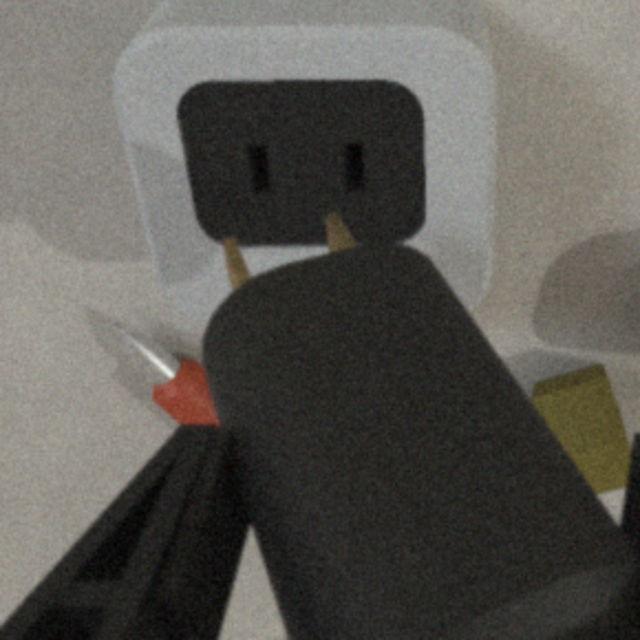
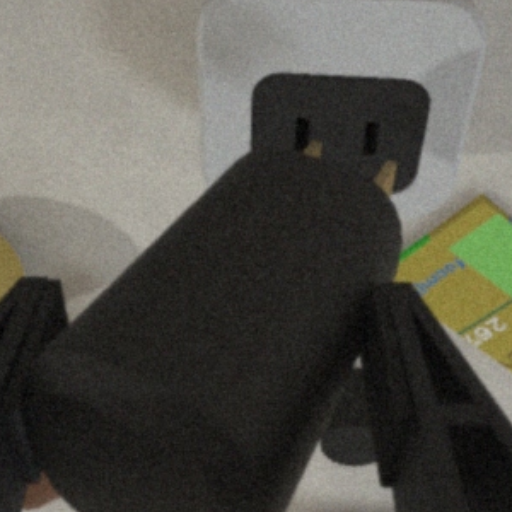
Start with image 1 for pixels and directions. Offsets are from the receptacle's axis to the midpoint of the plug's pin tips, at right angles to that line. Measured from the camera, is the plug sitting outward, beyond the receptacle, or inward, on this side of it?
Outward
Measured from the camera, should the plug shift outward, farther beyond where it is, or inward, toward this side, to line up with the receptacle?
Inward
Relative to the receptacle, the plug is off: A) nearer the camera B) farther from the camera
B
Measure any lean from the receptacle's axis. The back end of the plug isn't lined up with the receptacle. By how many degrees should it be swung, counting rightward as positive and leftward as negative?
-23°
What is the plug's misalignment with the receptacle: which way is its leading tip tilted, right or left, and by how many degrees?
Left, 23 degrees
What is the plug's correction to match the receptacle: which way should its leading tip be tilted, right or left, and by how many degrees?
Right, 23 degrees
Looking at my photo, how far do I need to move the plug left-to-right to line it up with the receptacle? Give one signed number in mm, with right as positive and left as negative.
+1 mm
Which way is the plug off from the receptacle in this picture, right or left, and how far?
Left, 1 mm
